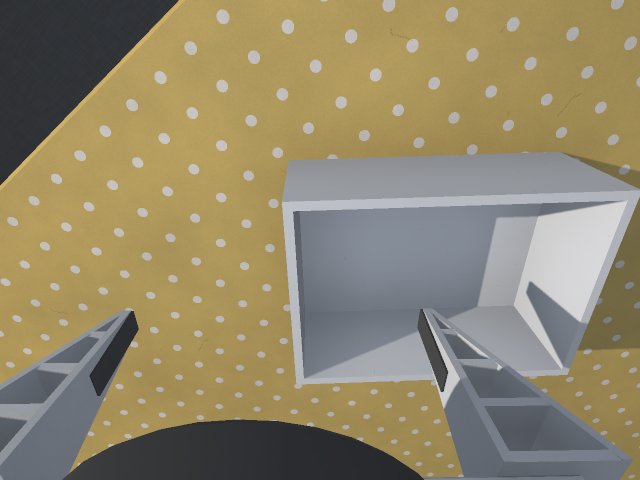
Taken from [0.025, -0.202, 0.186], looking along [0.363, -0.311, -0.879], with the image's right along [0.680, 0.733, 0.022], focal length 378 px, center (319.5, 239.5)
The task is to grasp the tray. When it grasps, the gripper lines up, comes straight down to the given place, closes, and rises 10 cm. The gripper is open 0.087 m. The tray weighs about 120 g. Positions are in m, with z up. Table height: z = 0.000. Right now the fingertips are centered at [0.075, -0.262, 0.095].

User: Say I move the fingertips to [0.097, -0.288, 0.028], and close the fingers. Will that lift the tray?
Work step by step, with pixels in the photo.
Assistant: Open fingertips: [197, 284] and [369, 283]
Their height above the table: 0.028 m
Way in: clear.
The fingers overlap it by 0.026 m from their tips.
Width at the pads: 0.003 m
Once gripped, the pads press on it head-on.
Weight: about 120 g
Center of mass: [424, 260], 0.067 m horizontally from the middle of where it's gripped
The pads can hold that.
Answer: Yes.

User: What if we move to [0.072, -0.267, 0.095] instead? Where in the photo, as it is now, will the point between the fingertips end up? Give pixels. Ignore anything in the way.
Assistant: [263, 323]

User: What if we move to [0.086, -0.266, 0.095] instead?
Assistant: [297, 345]

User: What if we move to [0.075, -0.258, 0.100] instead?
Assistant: [289, 320]

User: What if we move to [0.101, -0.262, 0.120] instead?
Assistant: [340, 432]

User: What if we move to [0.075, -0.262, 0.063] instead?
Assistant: [284, 264]

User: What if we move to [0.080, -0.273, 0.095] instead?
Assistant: [268, 347]

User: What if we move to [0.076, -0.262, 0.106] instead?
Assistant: [279, 347]
